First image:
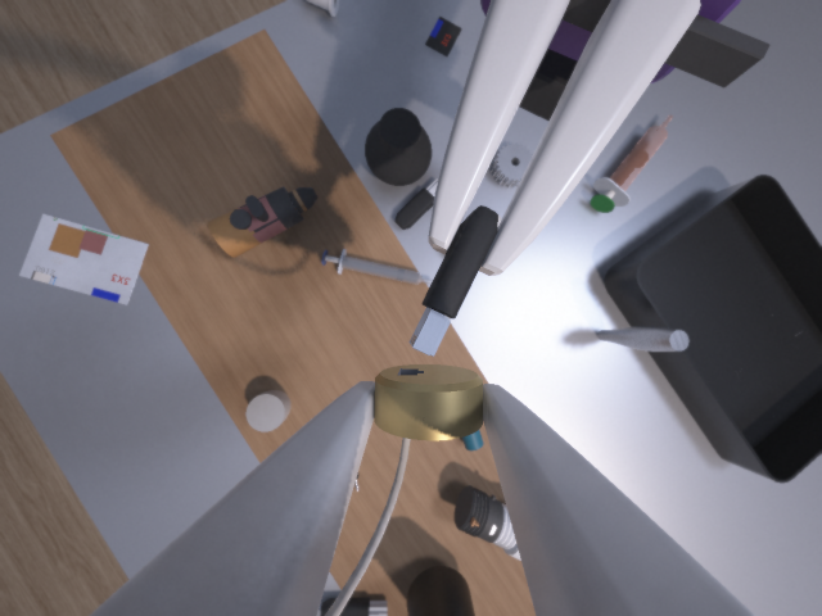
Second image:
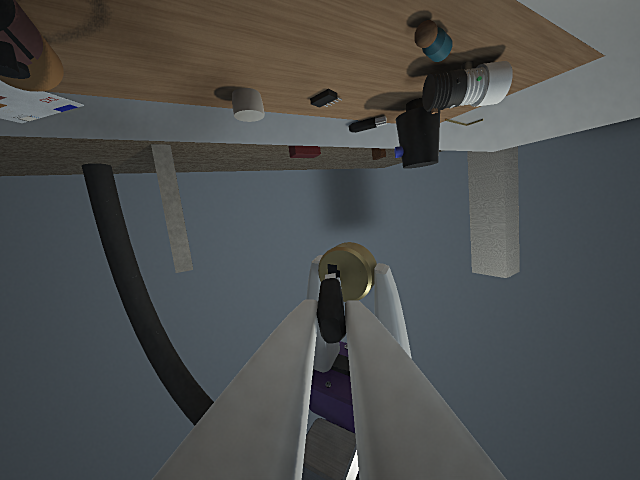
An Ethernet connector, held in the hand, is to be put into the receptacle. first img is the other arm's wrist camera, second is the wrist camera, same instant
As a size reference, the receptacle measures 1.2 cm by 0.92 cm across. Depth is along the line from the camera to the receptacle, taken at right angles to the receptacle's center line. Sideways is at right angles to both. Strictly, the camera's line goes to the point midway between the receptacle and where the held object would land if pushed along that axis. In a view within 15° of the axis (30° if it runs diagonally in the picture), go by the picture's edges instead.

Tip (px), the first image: (418, 349)
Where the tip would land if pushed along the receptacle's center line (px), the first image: (418, 373)
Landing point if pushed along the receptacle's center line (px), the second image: (337, 277)
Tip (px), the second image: (331, 282)
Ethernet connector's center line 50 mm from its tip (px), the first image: (479, 224)

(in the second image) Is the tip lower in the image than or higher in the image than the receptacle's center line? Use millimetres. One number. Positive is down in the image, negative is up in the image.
4.6
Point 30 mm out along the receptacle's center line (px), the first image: (409, 290)
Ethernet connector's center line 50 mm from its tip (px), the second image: (331, 324)
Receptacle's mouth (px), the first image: (408, 371)
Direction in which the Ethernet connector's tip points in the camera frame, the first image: [-0.44, 0.90, -0.02]

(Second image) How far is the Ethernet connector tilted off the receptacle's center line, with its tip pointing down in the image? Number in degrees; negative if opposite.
-15.8

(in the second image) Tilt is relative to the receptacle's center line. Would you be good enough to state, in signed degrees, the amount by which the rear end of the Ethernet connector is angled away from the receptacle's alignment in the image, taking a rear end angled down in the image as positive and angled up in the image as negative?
+15.8°

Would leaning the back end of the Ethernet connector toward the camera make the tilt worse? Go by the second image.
Yes
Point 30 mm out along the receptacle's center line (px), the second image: (309, 289)

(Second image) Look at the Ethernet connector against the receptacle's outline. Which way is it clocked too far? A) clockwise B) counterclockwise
B
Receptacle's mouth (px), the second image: (332, 272)

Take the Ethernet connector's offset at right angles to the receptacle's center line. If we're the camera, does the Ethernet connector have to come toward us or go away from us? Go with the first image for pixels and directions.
away from us

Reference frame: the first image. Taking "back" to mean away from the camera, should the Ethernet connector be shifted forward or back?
back

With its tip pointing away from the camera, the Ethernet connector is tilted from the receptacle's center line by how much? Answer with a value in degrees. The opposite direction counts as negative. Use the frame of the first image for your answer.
-0.5

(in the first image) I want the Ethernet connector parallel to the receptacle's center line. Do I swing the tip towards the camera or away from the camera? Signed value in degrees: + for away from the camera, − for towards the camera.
0.5

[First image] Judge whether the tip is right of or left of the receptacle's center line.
Right

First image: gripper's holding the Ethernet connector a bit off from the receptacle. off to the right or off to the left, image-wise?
to the right
